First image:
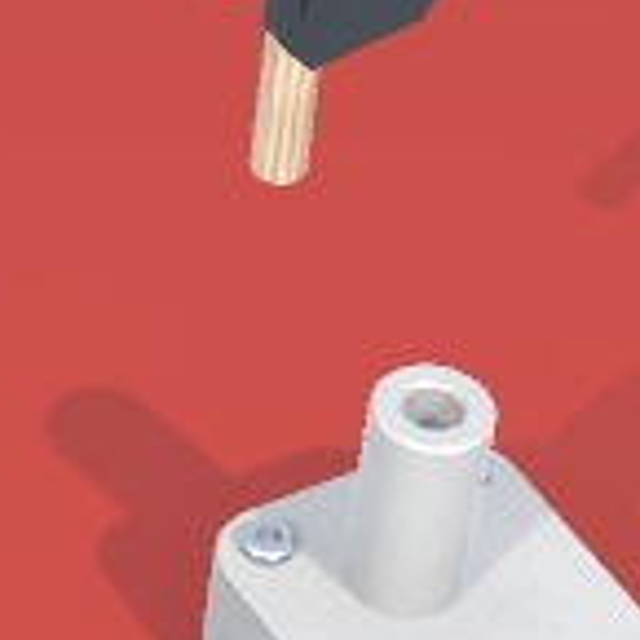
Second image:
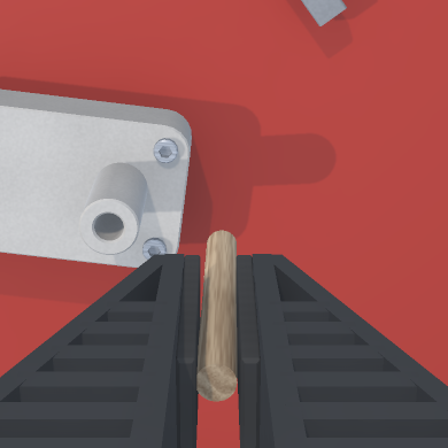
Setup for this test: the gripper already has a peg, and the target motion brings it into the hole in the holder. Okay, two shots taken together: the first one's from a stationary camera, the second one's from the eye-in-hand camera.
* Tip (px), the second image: x=221, y=244
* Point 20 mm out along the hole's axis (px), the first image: x=461, y=254
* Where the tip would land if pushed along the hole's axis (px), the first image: x=261, y=282
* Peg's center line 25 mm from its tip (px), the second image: x=219, y=301
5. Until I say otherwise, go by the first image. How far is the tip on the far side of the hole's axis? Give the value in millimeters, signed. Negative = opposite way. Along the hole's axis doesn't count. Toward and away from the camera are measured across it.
13.4
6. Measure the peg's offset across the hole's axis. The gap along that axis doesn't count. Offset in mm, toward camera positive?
-13.4 mm
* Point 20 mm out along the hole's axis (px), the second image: x=96, y=269
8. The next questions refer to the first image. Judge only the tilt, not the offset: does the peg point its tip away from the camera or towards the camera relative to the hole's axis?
Away
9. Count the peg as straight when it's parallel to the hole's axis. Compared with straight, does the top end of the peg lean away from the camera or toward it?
toward
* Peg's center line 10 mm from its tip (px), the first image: x=287, y=89
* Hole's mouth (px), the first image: x=433, y=405
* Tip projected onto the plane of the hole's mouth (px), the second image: x=221, y=213
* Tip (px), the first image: x=278, y=165
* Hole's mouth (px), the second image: x=108, y=227
